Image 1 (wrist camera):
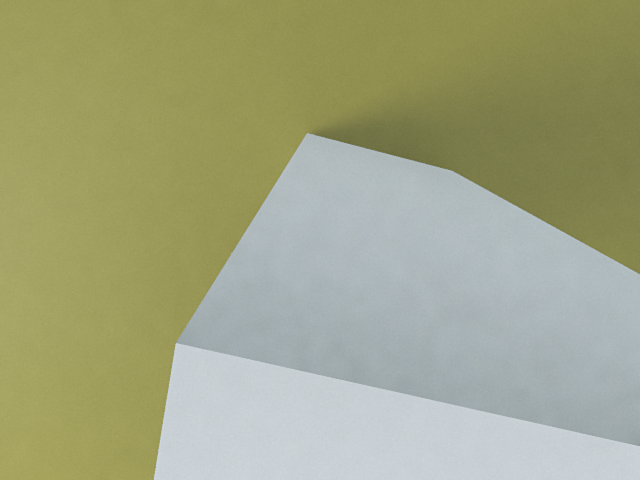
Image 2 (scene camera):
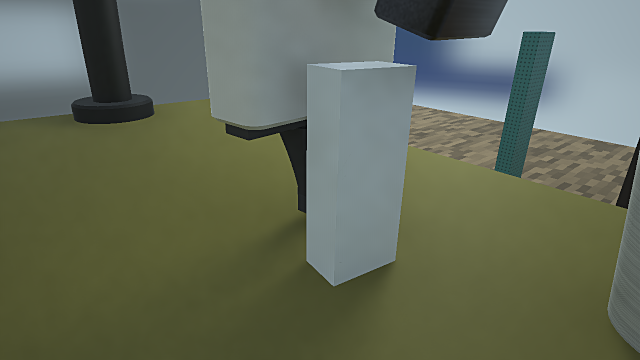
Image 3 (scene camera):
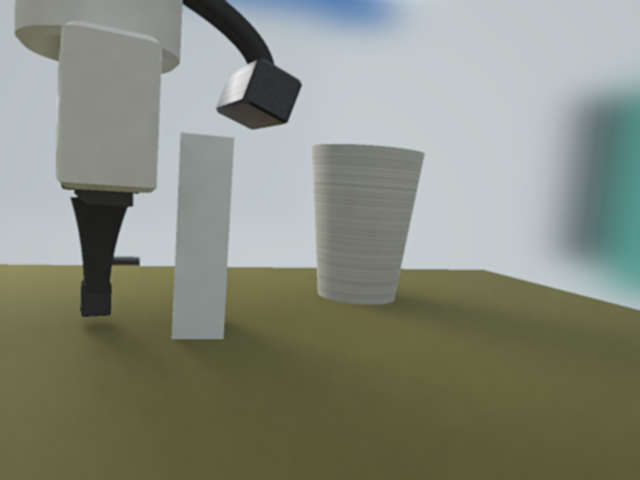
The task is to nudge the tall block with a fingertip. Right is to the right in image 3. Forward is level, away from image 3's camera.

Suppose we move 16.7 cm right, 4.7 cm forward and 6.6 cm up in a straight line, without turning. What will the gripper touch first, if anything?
The tall block
